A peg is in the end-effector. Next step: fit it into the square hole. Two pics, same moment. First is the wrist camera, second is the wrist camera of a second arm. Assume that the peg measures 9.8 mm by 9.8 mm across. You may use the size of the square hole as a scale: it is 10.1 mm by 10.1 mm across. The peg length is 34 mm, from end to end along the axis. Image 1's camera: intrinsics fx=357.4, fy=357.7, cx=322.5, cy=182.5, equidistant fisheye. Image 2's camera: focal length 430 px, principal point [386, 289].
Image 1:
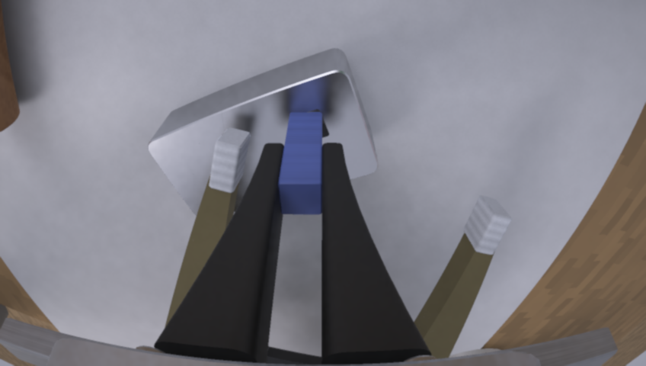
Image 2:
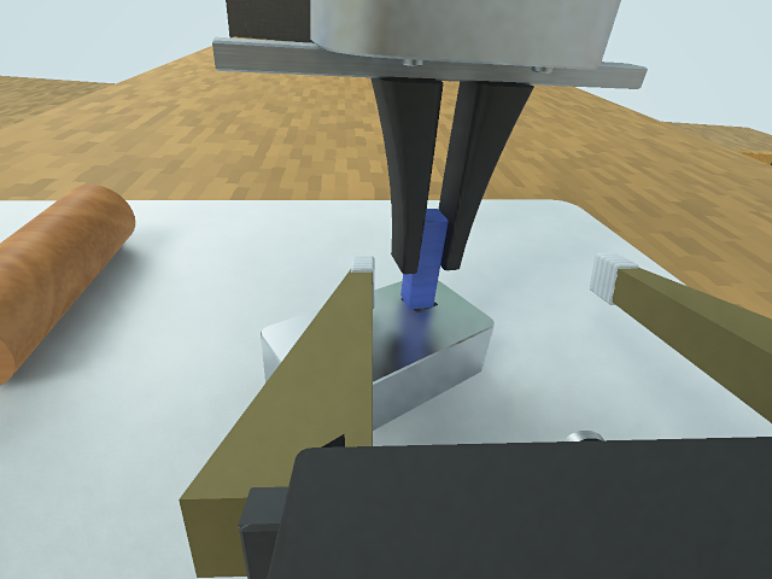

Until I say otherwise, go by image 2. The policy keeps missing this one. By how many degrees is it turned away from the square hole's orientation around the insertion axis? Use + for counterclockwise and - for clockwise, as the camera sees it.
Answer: -20°
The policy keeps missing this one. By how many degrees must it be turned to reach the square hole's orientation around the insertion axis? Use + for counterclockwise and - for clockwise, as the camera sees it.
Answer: 20°
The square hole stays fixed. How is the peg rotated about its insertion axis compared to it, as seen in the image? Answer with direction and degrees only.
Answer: clockwise 20 degrees
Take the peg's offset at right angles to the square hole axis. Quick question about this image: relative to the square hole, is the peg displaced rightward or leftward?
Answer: It's displaced leftward.
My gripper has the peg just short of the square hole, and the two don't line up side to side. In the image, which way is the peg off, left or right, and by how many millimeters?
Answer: Left, 1.0 mm
